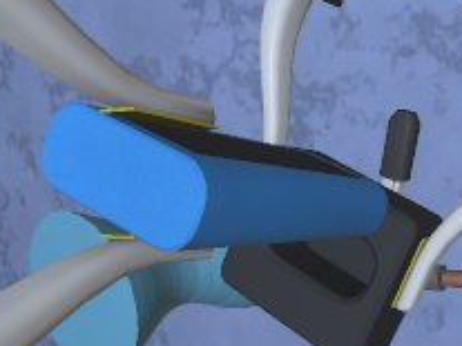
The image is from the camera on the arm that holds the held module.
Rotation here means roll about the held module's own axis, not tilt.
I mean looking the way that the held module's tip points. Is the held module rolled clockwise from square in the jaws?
Yes
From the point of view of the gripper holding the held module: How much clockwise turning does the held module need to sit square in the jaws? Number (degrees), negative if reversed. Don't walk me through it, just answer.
-23.6
